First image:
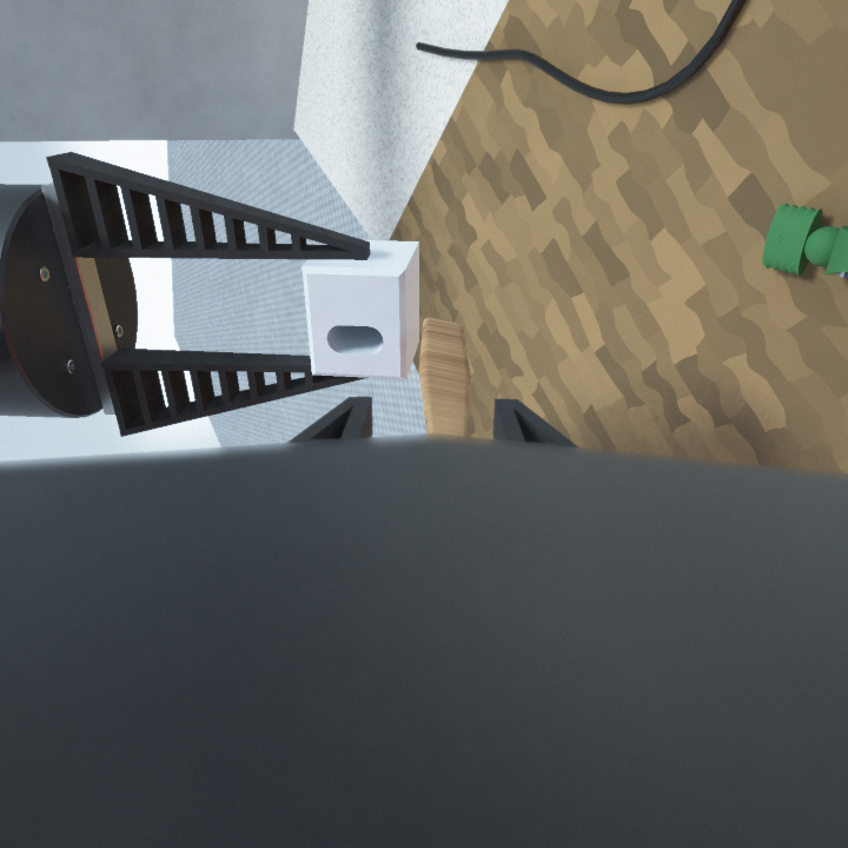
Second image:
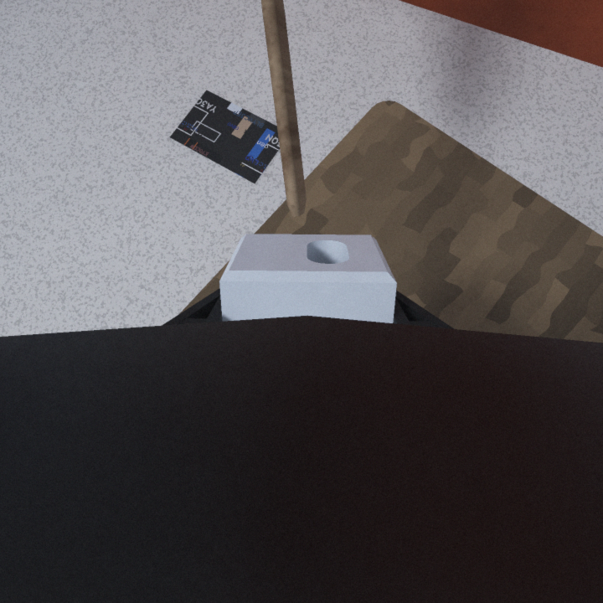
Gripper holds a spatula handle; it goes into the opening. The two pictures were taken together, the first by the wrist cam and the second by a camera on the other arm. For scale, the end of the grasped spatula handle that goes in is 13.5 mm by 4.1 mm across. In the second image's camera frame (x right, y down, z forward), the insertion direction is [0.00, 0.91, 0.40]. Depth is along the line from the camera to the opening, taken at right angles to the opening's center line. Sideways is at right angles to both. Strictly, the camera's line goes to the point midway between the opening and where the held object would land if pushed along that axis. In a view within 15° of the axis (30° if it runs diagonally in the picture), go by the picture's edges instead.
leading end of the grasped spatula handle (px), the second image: (298, 214)
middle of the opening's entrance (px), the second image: (327, 251)
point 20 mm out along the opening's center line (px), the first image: (342, 363)
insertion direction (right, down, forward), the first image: [0.11, -0.48, 0.87]
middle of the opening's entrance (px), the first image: (355, 340)
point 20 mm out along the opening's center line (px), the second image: (329, 171)

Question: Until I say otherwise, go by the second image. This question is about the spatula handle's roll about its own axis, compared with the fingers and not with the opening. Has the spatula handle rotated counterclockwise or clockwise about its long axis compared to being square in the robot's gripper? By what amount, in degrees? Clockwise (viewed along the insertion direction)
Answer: 11 deg clockwise
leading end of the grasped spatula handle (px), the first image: (443, 323)

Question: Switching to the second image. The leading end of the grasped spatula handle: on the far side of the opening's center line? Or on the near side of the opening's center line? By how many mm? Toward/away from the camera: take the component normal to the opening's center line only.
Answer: 30.7 mm to the far side
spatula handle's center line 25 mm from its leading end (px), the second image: (288, 131)
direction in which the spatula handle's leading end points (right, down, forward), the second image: [0.12, 0.94, 0.31]
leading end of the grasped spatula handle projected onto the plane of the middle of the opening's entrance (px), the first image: (443, 321)

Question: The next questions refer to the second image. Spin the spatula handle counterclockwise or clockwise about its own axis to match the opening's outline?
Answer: counterclockwise

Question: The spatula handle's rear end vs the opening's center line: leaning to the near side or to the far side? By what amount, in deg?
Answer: 5 deg to the far side
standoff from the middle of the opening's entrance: 2.3 mm
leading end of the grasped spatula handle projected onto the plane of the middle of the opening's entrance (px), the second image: (298, 221)

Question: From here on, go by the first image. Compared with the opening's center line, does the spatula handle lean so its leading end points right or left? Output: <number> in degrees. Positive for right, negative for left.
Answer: -2

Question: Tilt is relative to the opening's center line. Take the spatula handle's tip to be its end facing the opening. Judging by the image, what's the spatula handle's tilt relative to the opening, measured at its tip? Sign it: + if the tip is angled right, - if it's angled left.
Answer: -2°
